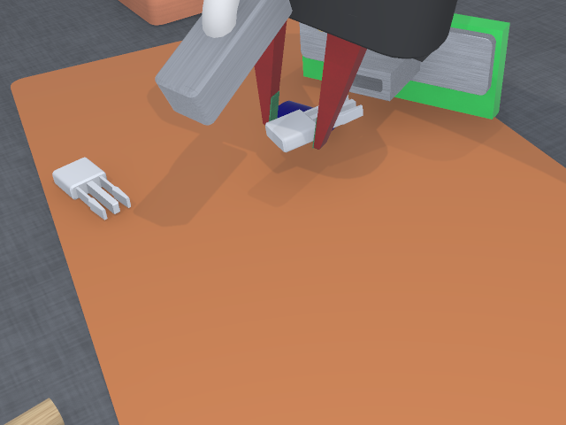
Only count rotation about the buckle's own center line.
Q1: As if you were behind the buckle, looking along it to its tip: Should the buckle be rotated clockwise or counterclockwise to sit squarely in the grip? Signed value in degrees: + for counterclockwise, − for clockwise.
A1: -14
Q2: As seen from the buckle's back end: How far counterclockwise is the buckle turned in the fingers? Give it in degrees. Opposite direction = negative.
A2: 14
